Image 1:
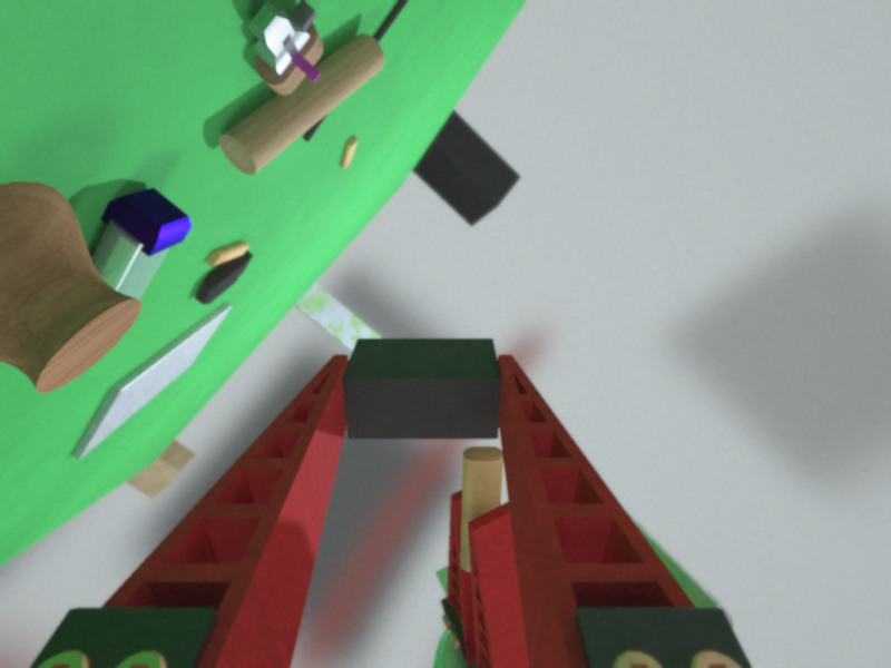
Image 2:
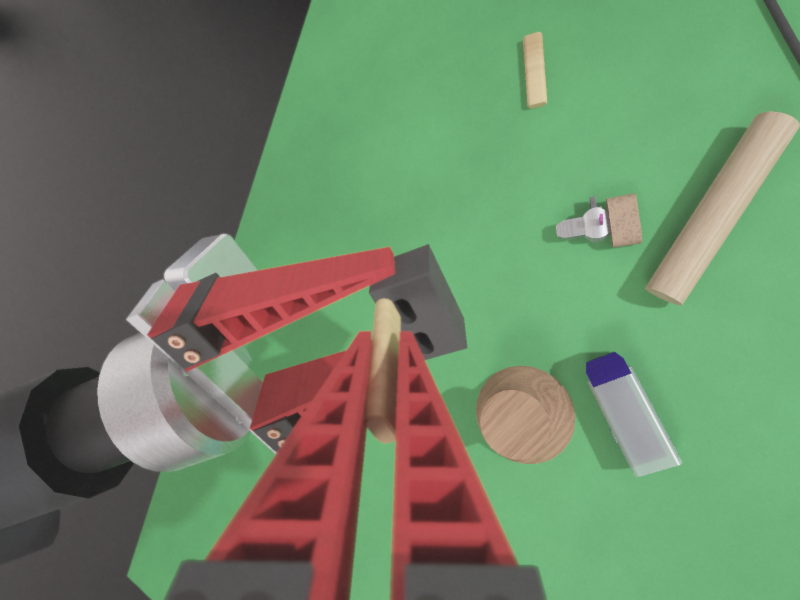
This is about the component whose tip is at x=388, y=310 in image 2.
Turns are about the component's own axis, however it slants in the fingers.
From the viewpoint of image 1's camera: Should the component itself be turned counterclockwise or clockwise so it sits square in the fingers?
Counterclockwise
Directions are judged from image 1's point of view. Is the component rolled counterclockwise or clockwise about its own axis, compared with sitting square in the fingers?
Clockwise
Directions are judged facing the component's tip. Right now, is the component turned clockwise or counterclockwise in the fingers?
Clockwise
